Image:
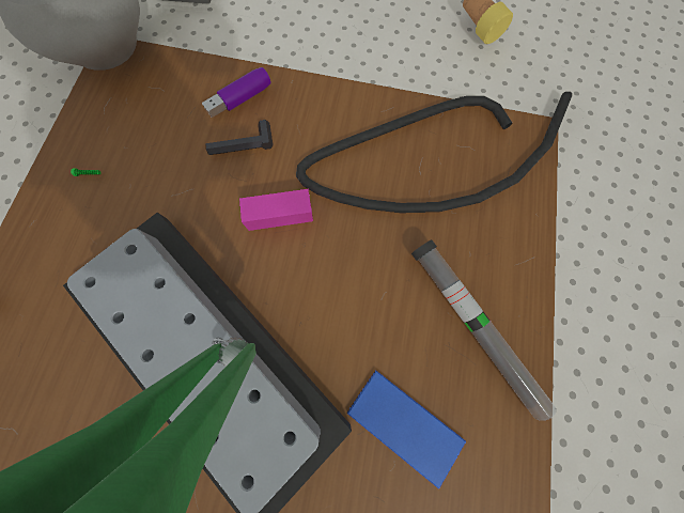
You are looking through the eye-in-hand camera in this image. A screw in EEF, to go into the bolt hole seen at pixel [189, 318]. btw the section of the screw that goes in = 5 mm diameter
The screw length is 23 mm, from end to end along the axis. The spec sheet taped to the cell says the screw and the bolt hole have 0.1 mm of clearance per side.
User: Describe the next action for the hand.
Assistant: Tilt the screw's back end 10° toward the top of the picture and 41° to the far side, pivoting on its tip. Shift the screw 11.0 mm toward the top of the picture and 15.7 mm to the far side. Then guide it straight in.
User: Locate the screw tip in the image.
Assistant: (217, 342)
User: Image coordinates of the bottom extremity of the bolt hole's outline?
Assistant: (188, 324)
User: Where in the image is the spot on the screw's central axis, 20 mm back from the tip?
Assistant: (234, 352)
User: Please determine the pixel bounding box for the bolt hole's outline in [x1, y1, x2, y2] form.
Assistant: [183, 313, 194, 324]
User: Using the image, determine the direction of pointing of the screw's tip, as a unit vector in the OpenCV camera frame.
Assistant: [-0.66, 0.01, 0.75]
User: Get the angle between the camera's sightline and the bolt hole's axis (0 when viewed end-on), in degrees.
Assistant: 26°
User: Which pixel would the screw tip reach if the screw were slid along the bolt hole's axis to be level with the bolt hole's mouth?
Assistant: (219, 342)
